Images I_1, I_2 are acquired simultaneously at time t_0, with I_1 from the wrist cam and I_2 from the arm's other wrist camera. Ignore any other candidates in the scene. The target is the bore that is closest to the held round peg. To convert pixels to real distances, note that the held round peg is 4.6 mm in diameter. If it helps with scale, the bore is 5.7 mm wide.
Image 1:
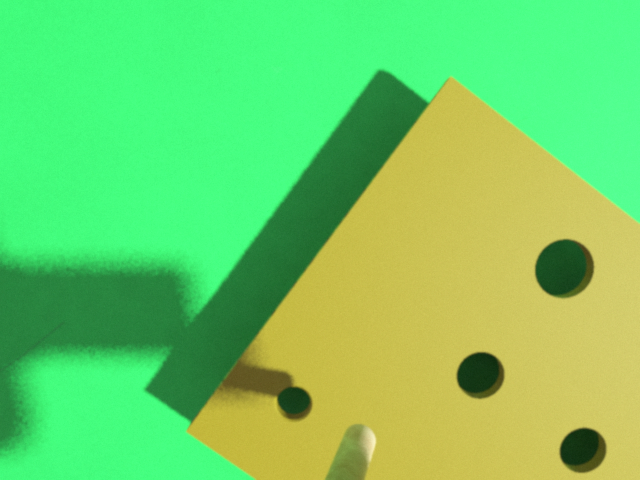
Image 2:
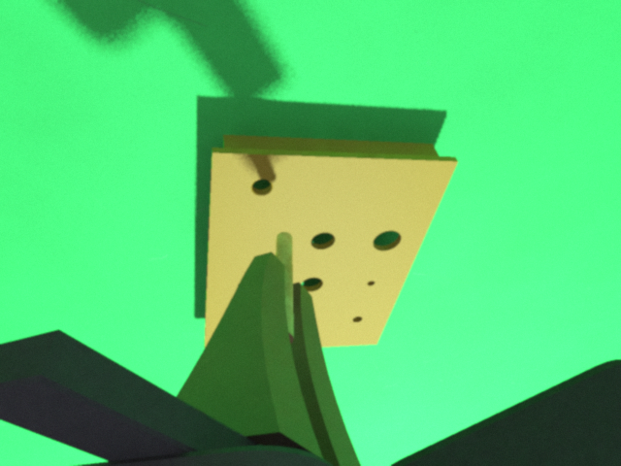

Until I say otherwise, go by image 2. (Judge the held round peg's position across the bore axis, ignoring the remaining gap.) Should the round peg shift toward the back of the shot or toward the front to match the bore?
Toward the front
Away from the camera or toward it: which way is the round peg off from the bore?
away
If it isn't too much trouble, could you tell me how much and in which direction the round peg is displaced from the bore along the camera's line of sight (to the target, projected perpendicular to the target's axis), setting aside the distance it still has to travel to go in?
8.9 mm away from the camera
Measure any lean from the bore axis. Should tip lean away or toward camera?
toward
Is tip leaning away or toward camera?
away
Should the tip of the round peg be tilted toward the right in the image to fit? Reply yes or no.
no
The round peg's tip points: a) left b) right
b
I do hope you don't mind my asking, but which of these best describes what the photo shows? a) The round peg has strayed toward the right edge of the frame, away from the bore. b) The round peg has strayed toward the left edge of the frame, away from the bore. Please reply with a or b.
a
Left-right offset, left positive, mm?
-3.9 mm
